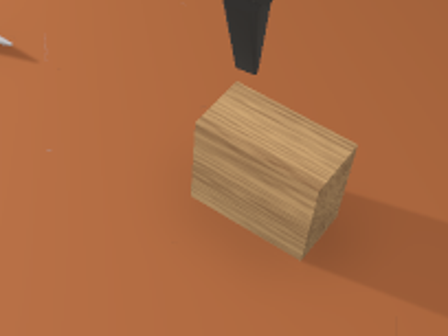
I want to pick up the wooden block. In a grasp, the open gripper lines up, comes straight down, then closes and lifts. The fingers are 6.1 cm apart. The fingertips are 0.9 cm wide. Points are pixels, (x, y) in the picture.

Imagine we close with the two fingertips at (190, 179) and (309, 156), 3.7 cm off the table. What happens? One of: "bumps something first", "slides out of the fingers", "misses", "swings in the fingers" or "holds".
bumps something first
